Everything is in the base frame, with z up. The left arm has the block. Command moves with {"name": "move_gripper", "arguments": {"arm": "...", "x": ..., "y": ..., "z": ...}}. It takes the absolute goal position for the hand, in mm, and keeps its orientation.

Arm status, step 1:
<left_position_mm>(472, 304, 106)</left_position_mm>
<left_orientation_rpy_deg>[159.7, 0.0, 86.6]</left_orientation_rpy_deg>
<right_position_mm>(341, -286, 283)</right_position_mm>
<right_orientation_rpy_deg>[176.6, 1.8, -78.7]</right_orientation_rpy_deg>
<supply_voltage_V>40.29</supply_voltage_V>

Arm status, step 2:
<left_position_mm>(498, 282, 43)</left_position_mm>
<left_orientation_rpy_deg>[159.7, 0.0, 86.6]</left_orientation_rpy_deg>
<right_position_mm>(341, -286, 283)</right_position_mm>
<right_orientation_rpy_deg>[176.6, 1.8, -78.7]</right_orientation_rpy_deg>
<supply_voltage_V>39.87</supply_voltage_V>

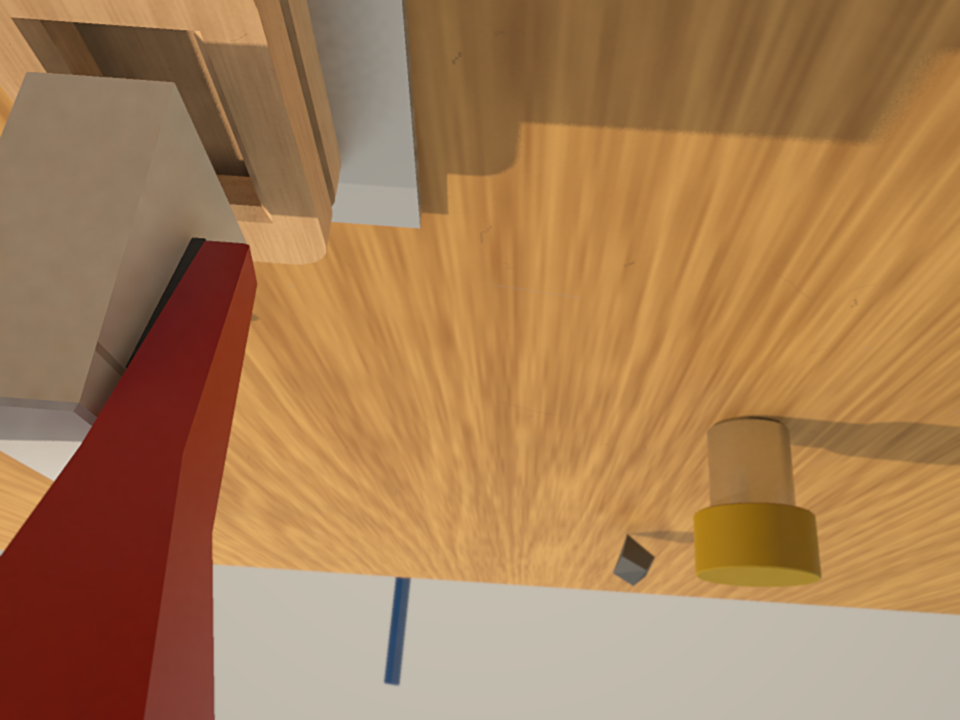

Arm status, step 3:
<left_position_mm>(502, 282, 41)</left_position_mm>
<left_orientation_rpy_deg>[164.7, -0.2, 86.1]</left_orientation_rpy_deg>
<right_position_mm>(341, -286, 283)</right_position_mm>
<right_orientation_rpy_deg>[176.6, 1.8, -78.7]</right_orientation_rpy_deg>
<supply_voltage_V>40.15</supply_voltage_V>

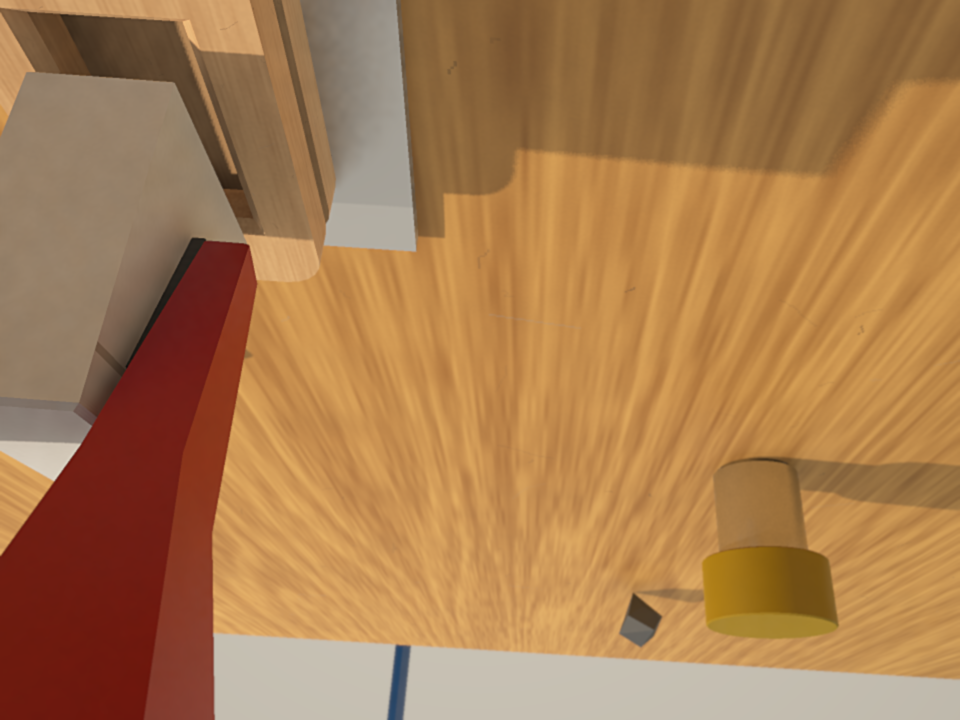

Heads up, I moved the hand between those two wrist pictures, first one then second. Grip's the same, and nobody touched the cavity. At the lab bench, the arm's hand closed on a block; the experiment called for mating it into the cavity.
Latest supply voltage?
40.15 V
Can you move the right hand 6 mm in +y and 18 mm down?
{"name": "move_gripper", "arguments": {"arm": "right", "x": 341, "y": -280, "z": 265}}
